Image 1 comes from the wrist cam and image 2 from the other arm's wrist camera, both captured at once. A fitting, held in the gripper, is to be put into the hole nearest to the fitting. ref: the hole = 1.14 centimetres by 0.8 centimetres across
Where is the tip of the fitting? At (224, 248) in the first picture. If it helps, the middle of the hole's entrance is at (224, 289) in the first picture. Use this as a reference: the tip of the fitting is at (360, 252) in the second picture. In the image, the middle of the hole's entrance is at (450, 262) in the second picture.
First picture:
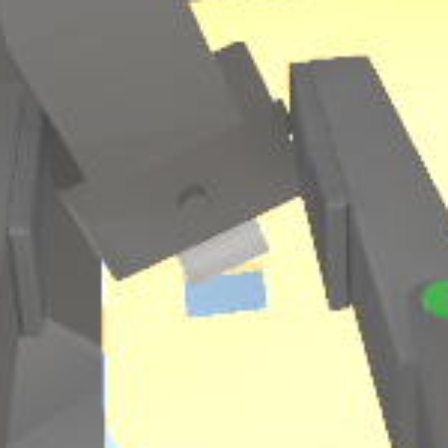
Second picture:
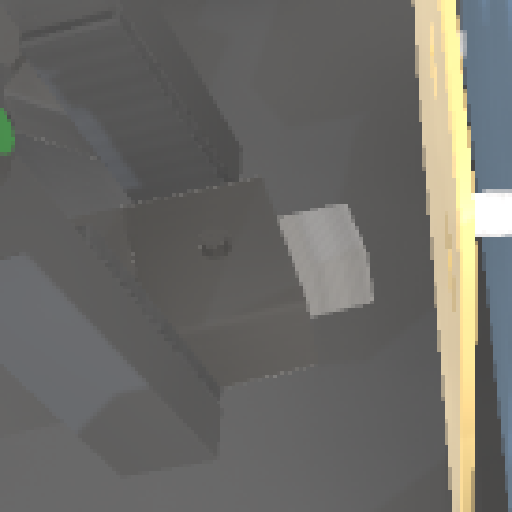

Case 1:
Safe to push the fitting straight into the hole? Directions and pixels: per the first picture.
No. Tilt the fitting's back end 13° to the right, pivoting on its tip. Twist it 12° clockwise, as seen from its back end. Move the fitting 0.8 mm to the left and 2.0 mm further from the camera. Then push it straight in.

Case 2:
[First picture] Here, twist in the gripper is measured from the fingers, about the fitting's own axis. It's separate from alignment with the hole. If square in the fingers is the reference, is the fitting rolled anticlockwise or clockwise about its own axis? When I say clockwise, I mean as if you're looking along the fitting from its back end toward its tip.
Anticlockwise
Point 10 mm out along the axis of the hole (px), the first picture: (218, 244)
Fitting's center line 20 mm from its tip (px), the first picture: (174, 153)
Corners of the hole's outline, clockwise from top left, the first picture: (182, 271), (262, 261), (268, 308), (186, 319)
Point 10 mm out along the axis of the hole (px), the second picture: (372, 266)
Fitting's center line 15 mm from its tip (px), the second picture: (244, 278)
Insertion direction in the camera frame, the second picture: [1.00, -0.06, 0.04]
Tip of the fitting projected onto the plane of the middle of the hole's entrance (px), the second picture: (449, 247)
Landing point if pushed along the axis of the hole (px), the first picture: (231, 301)

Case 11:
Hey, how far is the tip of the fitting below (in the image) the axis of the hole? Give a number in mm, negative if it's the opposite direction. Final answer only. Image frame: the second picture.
-1.9

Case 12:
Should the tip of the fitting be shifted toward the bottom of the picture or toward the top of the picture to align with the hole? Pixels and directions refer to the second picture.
Down
